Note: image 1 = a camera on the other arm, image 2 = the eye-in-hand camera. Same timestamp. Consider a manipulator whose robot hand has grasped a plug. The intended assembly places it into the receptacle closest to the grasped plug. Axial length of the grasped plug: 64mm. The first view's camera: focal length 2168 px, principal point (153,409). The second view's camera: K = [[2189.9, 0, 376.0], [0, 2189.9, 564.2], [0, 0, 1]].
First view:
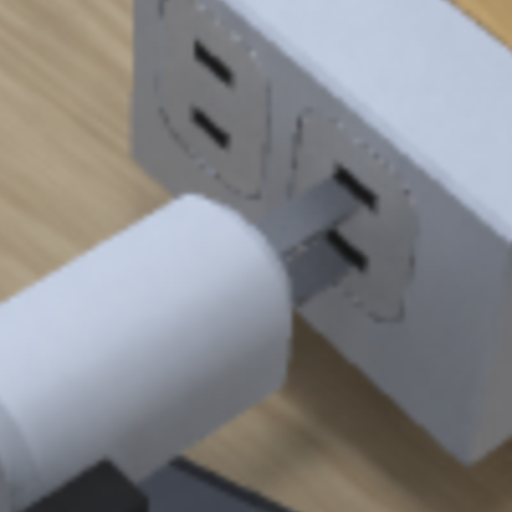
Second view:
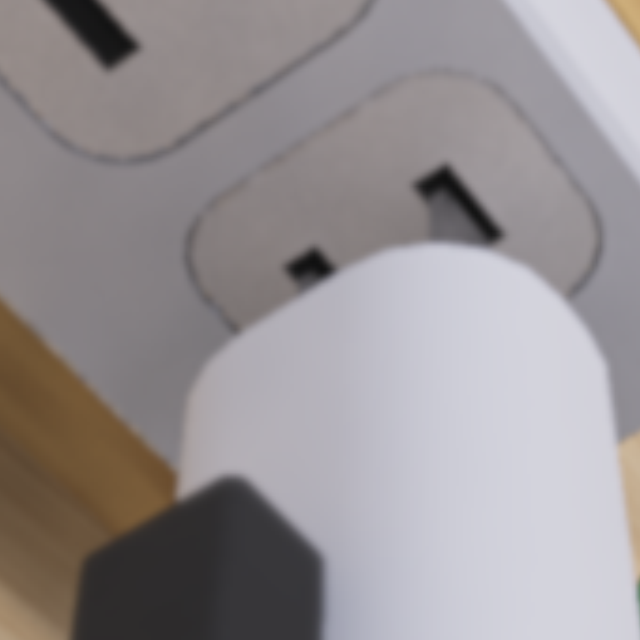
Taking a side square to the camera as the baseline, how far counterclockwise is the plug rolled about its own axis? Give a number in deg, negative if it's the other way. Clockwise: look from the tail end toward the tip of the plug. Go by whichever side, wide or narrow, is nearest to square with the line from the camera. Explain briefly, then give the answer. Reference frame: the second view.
Across its tip, its midline runs from (321,305) to (467,215)
Square to the camera, that would run from (303,262) to (483,259)
So it's rolled about 35° counterclockwise
Answer: 35

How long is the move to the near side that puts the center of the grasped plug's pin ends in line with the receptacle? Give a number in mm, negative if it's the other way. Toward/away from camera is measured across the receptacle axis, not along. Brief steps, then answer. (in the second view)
The second view: tip at (393,261), receptacle at (393,251)
The first view: tip at (343,223), receptacle at (350,219)
Let g be the gap along the axis, d the offset away from the second view's camera, and s the offset to the right in the second view
s ≈ 0.0 mm
In the second view it looks 0.7 mm out along the axis: 0.54 g + 0.84 d = 0.7
In the first view it looks 1.2 mm out along the axis: 0.87 g + 0.04 d - 0.5 s = 1.2
Solving: g = 1.4 mm, d = -0.1 mm
Answer: -0.1

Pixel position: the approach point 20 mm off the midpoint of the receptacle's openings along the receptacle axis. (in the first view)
(239,288)

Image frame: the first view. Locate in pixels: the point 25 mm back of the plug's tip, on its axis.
(203,311)

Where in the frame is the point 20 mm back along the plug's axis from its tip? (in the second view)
(395,412)

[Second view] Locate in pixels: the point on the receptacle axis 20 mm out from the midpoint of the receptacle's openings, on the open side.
(395,400)

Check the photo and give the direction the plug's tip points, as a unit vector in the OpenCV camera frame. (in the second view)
[0.00, -0.65, 0.76]

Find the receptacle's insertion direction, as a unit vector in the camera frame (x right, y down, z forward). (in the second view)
[0.00, -0.65, 0.76]

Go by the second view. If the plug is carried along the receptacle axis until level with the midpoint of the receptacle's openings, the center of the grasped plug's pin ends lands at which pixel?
(393,251)

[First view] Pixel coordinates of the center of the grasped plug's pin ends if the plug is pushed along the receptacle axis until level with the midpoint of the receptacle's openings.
(350,219)
